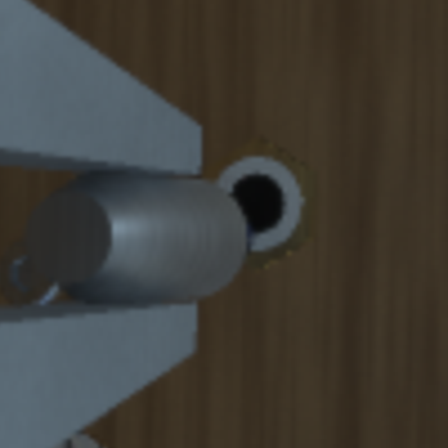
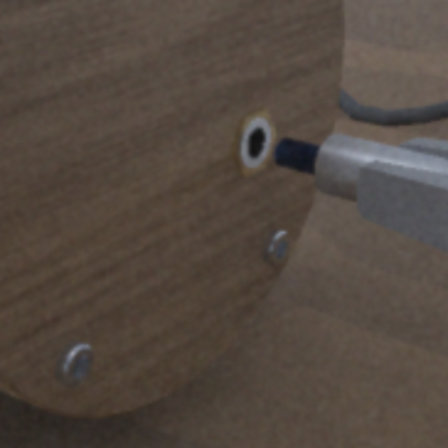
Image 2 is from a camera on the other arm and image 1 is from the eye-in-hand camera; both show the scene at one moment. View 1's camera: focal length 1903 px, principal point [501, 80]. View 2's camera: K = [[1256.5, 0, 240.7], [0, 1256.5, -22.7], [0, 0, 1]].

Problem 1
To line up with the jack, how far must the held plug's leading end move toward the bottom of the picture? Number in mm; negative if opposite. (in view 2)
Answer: -0.4

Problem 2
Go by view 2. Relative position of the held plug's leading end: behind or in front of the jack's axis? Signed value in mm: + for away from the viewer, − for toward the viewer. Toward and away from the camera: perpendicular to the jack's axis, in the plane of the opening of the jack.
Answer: +3.9

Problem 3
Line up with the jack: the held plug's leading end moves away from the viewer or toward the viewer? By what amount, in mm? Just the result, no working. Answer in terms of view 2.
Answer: 3.9 mm toward

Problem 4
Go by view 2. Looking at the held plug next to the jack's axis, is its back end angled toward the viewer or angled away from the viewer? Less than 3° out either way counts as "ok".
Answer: ok

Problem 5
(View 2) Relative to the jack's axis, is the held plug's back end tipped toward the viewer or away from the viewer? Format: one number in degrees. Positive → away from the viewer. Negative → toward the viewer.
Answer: 0

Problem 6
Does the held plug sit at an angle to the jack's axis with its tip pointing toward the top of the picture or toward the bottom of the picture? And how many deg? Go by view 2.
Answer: 0°
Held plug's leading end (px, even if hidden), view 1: [227, 239]
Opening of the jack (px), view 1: [256, 203]
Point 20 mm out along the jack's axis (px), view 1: [187, 198]
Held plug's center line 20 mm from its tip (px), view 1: [154, 238]
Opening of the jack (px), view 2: [256, 142]
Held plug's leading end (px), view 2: [279, 150]
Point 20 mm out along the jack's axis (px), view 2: [352, 166]
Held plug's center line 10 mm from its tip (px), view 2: [326, 162]
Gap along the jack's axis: 2.7 mm
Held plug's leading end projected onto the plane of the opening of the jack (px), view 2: [267, 147]
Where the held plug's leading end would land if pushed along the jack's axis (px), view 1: [236, 239]
